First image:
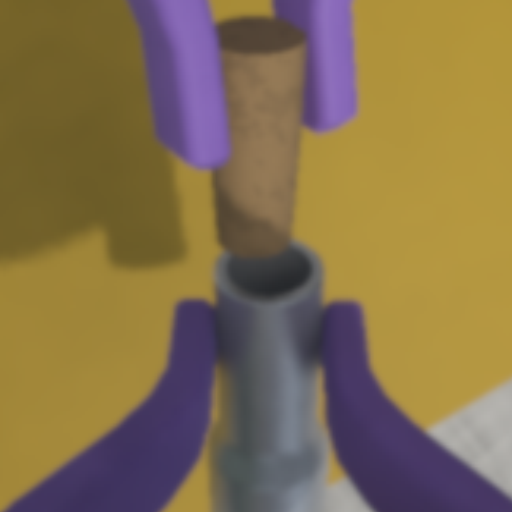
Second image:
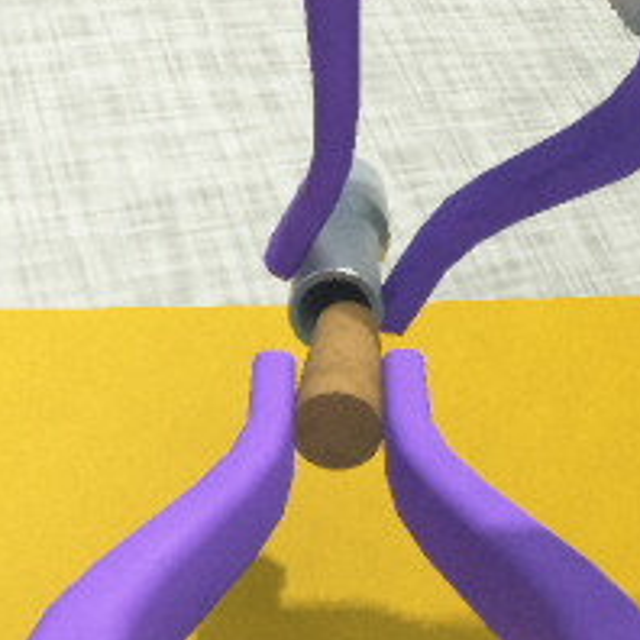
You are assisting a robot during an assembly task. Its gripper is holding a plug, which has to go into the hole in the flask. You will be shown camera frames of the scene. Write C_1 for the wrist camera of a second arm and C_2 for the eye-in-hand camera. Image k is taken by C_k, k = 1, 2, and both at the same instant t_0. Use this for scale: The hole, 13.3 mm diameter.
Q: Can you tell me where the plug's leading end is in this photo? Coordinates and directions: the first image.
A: (254, 236)
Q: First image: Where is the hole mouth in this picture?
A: (269, 267)
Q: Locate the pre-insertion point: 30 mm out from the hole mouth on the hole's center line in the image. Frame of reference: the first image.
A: (270, 98)
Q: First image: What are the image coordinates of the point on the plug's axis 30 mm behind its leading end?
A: (255, 51)
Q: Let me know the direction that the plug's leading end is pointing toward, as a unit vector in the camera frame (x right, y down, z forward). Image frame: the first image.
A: [-0.02, 0.86, 0.51]
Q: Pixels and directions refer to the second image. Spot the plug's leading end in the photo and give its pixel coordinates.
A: (347, 331)
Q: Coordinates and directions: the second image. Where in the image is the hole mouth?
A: (334, 313)
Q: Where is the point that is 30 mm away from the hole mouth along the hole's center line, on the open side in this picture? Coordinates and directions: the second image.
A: (330, 390)
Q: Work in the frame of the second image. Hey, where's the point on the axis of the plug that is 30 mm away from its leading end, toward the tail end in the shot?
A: (337, 422)
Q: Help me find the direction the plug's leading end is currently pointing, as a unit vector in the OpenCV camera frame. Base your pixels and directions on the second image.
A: [0.07, -0.37, 0.93]
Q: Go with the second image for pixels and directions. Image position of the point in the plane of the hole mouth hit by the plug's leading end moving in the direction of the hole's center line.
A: (347, 316)
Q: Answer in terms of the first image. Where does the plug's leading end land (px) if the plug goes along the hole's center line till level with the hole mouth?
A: (254, 270)
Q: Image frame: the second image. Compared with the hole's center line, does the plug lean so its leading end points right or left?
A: Right
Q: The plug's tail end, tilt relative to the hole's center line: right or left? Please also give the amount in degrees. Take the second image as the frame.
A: Left, 2 deg
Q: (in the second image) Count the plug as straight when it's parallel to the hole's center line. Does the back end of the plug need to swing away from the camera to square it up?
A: No
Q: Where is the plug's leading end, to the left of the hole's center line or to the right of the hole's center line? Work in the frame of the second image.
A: Right
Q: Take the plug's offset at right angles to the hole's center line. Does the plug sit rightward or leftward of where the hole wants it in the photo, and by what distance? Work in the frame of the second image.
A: Rightward, 2.4 mm
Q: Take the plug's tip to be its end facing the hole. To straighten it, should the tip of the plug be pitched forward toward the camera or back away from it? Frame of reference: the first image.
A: The tip should be pitched back away from the camera.
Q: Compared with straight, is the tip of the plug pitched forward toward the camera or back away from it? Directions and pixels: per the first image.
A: The tip is pitched forward toward the camera.
